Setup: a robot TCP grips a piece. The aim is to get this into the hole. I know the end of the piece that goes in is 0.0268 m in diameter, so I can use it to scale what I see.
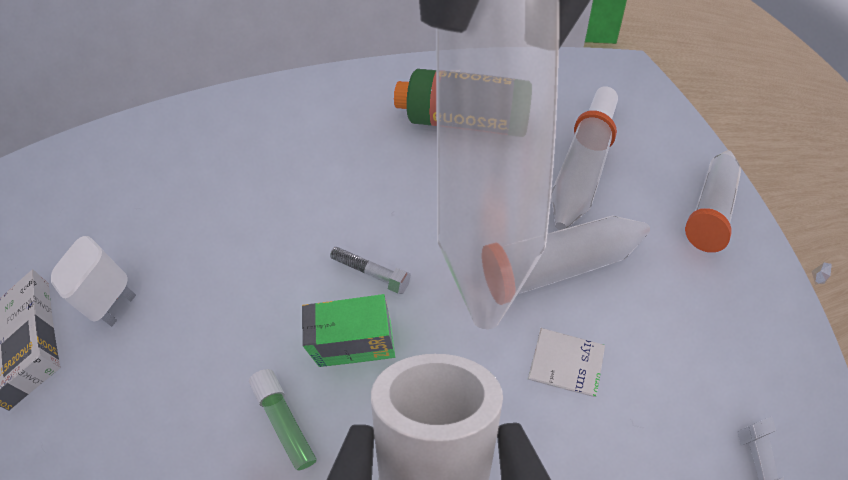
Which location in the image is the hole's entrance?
(436, 391)
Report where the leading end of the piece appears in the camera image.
(486, 322)
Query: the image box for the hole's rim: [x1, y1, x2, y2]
[389, 363, 484, 424]
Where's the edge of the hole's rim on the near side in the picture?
(432, 424)
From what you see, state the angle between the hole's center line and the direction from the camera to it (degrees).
48
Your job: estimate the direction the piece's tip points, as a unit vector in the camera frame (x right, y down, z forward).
[0.01, 0.92, 0.39]
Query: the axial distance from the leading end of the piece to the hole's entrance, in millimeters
21.0
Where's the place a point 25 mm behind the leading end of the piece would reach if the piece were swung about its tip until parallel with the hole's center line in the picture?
(492, 235)
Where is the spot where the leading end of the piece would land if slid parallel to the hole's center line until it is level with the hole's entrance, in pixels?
(480, 381)
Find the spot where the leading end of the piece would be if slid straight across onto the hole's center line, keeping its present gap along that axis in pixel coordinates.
(438, 331)
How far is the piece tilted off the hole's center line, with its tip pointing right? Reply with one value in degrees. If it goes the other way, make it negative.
1
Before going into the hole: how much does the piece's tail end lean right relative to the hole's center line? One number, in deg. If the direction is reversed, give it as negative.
-1
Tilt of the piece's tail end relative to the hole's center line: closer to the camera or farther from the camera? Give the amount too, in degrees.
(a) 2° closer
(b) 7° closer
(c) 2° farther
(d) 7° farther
a
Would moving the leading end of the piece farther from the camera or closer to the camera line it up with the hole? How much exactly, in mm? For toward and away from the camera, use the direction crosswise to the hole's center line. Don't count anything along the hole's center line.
5.7 mm closer
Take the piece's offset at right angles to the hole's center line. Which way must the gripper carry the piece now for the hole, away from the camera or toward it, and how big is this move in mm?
Toward the camera, 5.7 mm.
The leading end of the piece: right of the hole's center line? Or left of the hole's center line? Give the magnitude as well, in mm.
12.5 mm right
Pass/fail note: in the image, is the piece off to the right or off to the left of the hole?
Off to the right
